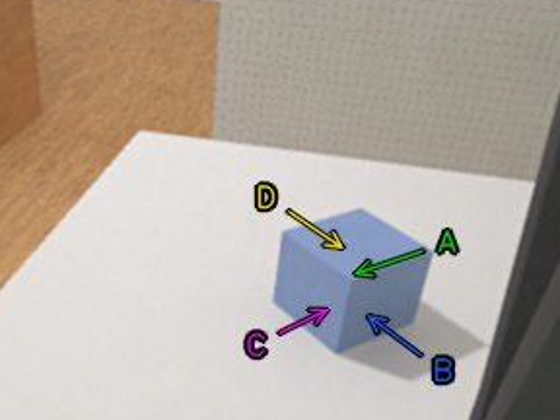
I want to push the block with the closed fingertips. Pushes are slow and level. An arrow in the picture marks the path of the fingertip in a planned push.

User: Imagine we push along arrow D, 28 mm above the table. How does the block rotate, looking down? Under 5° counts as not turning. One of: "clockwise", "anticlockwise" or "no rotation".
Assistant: clockwise
